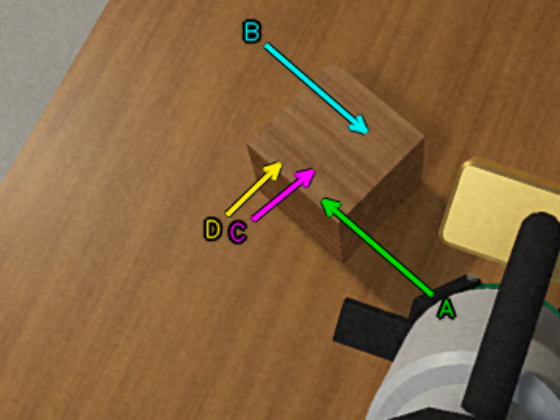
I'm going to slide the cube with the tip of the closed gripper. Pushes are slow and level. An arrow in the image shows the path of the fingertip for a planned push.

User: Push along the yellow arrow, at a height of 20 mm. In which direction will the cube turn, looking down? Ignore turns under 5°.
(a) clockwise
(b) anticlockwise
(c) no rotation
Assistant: a
